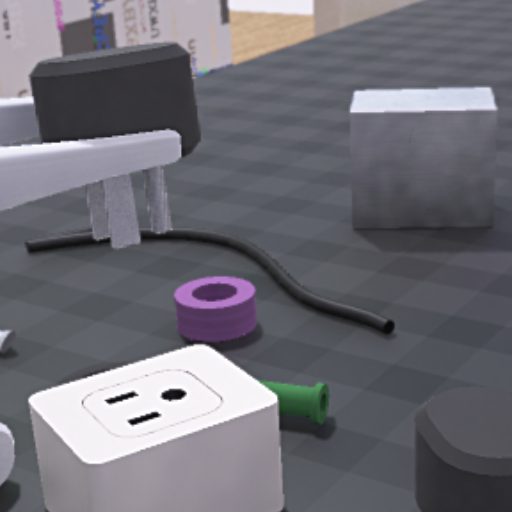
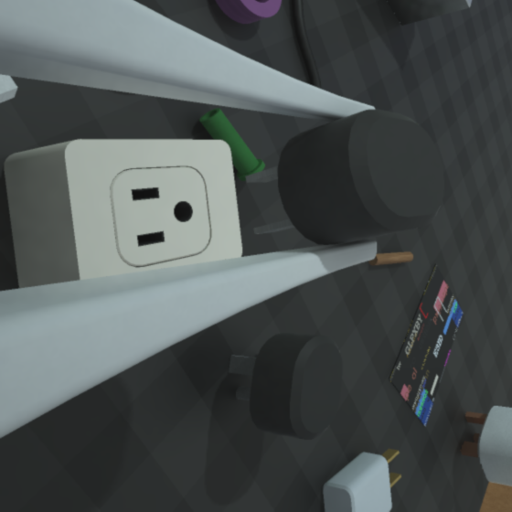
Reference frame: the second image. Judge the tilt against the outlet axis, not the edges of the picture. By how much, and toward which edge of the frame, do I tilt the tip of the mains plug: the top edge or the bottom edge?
8° toward the top edge
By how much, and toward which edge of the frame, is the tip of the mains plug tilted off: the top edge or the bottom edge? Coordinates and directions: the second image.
8° toward the bottom edge
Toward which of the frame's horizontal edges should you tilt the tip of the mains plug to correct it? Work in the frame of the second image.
Toward the top edge
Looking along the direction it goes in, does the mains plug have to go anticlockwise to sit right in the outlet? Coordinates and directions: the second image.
Yes
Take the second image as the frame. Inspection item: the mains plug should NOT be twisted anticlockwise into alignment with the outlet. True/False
False
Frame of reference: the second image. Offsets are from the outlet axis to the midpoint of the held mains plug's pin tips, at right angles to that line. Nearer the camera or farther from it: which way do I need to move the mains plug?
Nearer the camera.
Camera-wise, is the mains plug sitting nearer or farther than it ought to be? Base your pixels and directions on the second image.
farther
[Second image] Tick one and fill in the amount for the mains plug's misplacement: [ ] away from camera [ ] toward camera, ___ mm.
Away from camera, 1.0 mm
